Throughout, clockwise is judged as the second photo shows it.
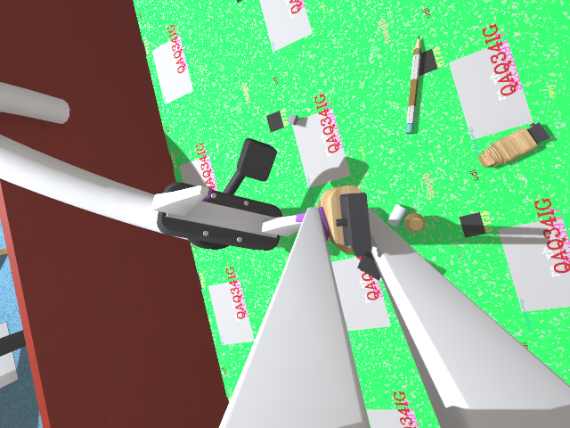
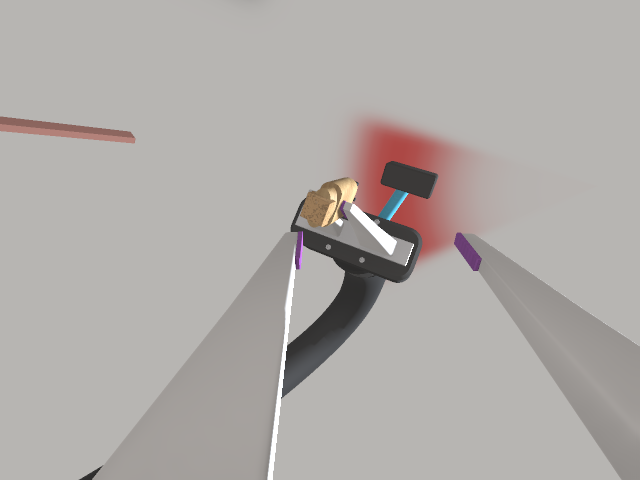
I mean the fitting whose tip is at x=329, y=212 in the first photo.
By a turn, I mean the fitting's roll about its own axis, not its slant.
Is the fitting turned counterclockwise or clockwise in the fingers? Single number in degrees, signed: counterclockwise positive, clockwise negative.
-6
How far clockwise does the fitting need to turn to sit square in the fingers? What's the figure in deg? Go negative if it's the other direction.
-6
